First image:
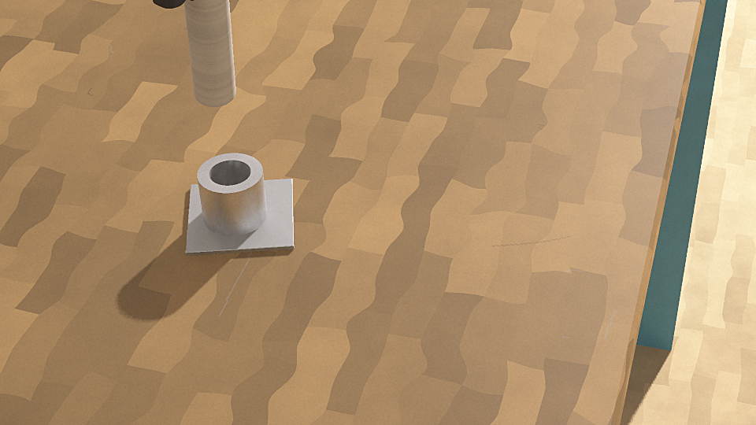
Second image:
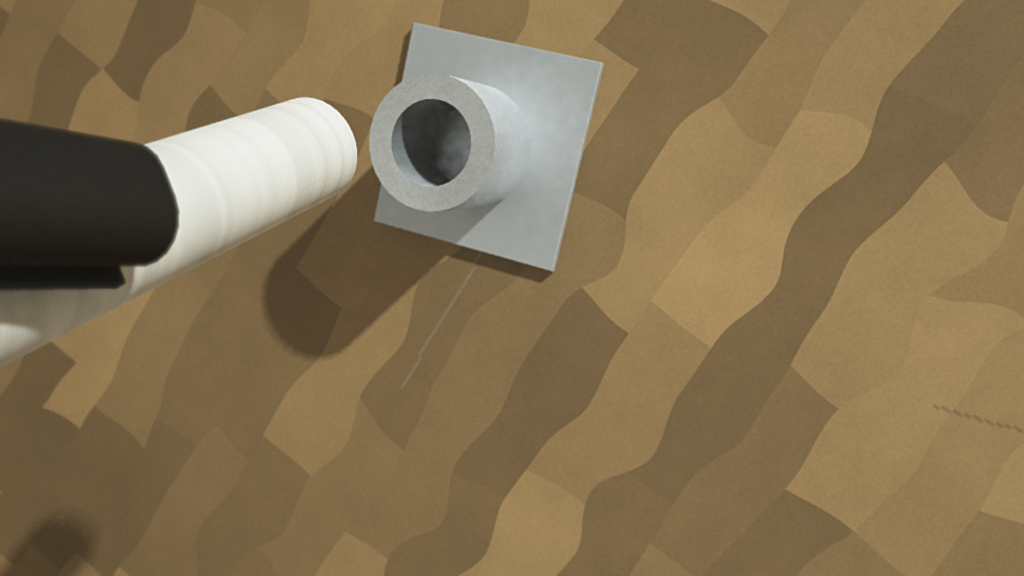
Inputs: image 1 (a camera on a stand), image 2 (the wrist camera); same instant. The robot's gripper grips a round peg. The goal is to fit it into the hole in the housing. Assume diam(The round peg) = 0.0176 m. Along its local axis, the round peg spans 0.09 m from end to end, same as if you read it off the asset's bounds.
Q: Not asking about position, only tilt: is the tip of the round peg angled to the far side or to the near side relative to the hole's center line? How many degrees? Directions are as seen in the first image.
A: Far side, 13.2°
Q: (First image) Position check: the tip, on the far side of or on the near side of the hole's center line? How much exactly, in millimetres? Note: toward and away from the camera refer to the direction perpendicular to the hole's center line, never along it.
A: Near side, 2.4 mm
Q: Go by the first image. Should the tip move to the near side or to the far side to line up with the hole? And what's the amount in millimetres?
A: Far side, 2.4 mm
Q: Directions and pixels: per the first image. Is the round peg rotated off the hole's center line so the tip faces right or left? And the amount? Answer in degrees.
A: Left, 1.3°
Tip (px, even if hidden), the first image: (215, 95)
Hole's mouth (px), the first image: (230, 172)
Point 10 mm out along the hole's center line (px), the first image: (227, 154)
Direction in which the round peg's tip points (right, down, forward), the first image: [-0.03, 0.61, 0.79]
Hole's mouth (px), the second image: (430, 142)
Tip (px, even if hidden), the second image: (316, 146)
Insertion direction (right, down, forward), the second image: [0.32, -0.11, 0.94]
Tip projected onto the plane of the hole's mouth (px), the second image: (420, 152)
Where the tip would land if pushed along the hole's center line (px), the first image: (225, 176)
